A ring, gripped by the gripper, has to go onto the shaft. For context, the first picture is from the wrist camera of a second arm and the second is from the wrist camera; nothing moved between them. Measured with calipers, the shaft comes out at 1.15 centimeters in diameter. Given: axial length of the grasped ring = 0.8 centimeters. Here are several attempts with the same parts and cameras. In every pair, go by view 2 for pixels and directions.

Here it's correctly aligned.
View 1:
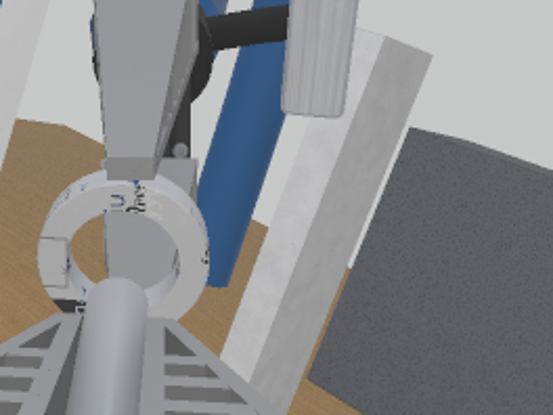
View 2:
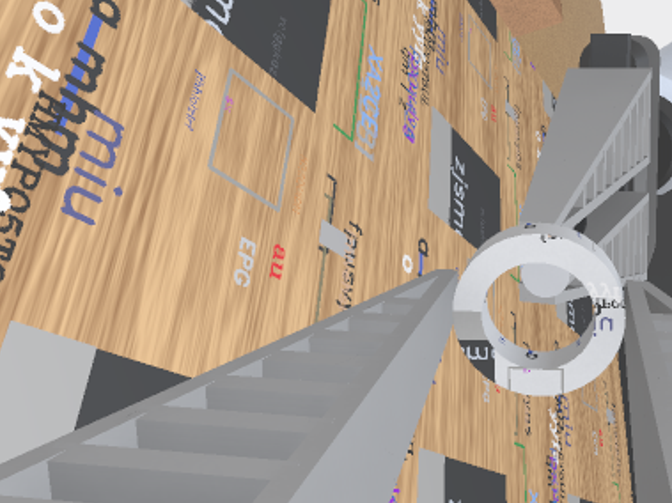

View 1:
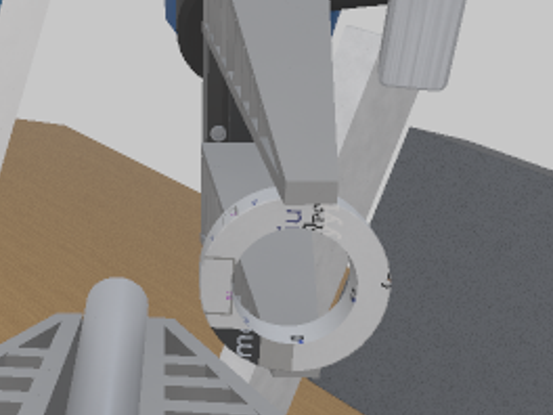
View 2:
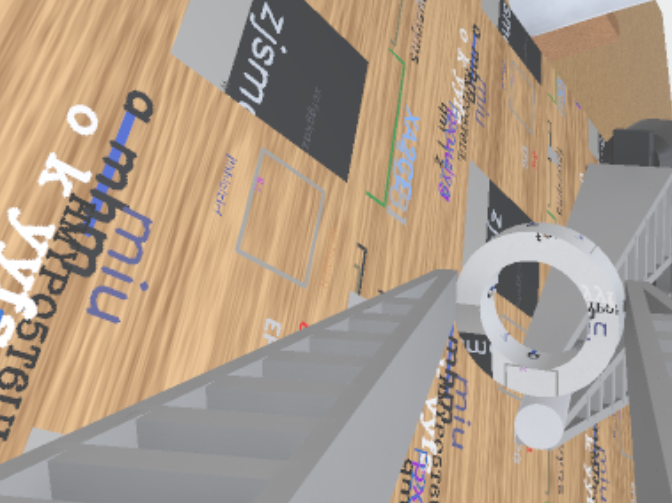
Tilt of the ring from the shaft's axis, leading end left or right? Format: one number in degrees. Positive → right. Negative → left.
+8
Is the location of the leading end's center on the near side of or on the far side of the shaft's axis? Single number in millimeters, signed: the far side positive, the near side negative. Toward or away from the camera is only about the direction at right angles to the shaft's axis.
-32.2

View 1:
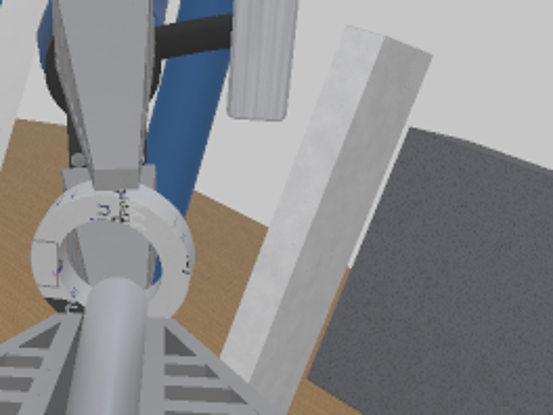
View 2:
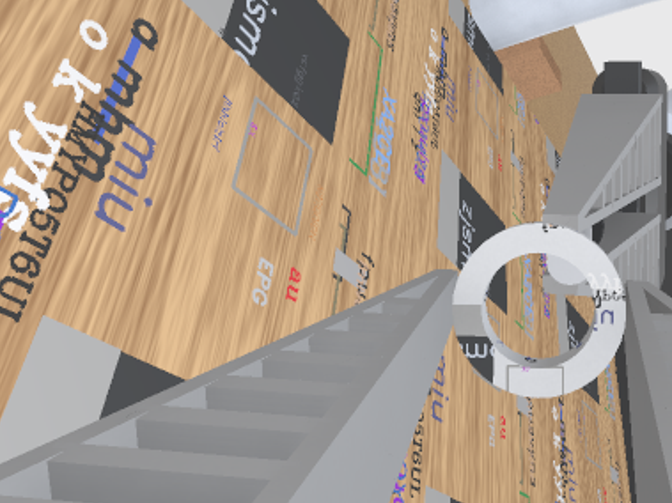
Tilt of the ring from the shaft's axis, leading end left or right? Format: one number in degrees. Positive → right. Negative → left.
-1
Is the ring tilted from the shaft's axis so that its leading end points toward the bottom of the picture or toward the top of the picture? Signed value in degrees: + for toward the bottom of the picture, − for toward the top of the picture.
+8
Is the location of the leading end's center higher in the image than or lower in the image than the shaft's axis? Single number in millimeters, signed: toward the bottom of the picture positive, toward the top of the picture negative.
+3.4
